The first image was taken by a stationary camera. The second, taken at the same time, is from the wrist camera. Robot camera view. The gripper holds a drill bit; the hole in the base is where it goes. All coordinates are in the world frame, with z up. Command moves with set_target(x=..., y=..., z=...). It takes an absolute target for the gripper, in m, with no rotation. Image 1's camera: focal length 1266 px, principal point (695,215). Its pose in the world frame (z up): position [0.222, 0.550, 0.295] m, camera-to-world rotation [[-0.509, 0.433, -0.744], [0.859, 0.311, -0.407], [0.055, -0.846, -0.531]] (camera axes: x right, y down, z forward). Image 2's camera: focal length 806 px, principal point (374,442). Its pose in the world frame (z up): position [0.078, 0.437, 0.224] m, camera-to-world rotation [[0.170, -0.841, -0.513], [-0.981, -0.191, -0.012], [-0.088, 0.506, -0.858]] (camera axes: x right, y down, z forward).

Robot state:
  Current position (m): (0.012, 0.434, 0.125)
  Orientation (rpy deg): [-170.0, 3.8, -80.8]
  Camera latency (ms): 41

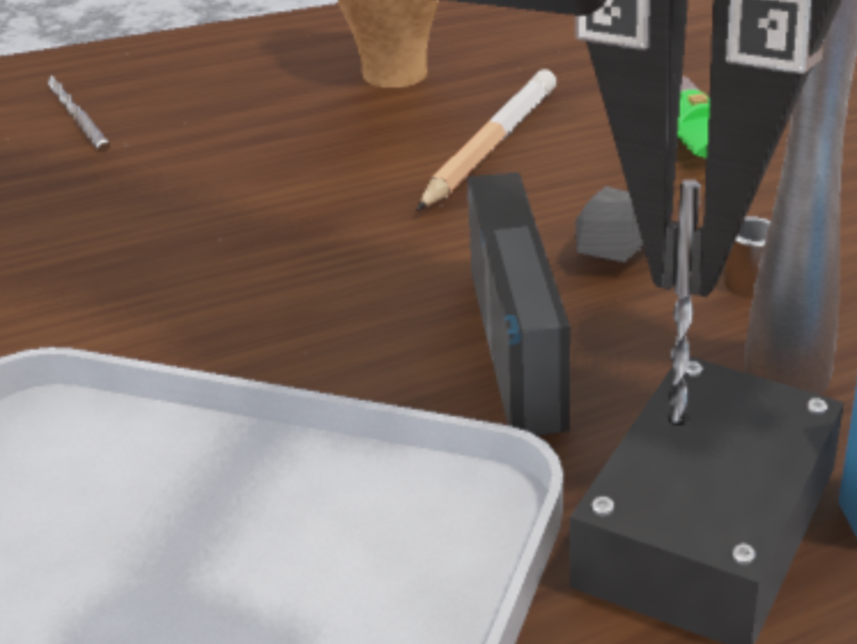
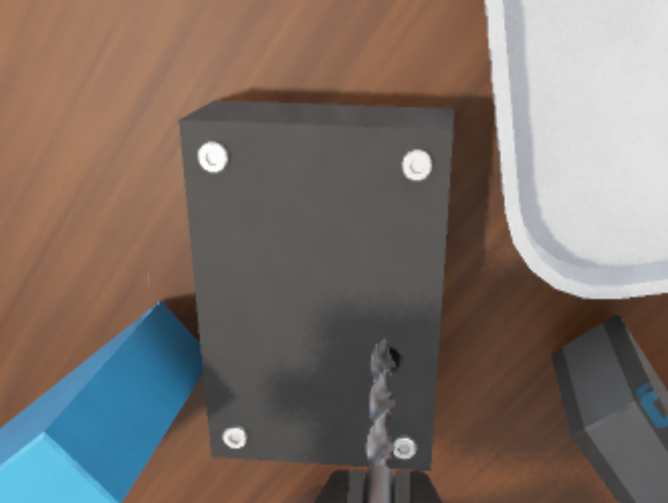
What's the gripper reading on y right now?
0.434 m
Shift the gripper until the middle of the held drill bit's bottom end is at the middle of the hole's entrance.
set_target(x=0.009, y=0.433, z=0.122)
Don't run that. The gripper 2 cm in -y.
set_target(x=0.012, y=0.414, z=0.125)
